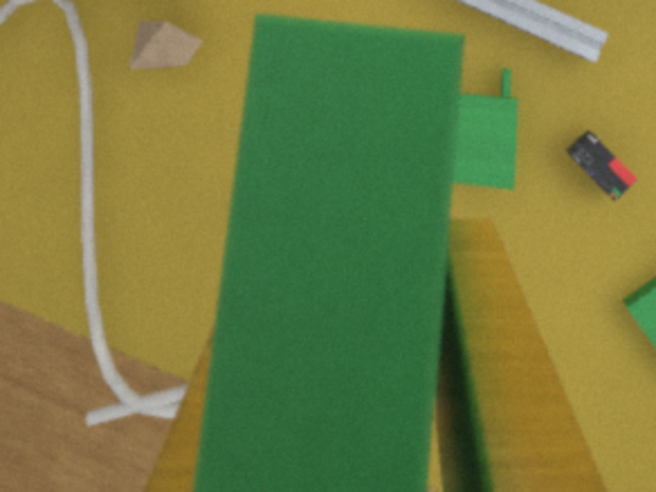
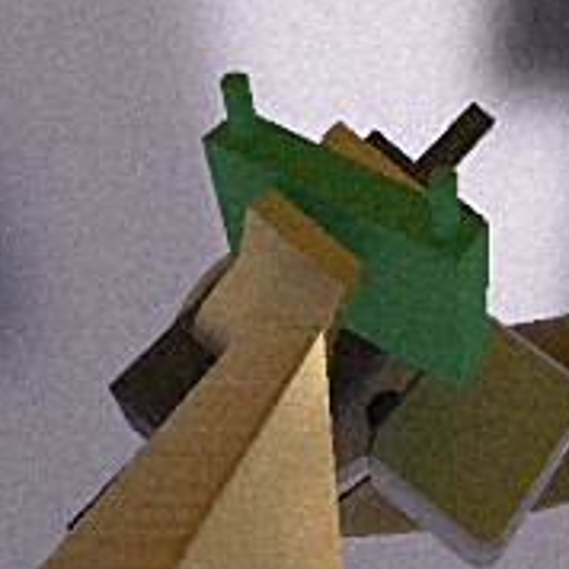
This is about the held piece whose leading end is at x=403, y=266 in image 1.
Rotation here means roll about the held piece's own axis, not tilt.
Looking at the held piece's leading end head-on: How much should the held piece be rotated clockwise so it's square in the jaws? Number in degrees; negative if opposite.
6
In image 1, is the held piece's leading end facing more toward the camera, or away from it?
away
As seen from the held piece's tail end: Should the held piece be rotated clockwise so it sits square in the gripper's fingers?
no
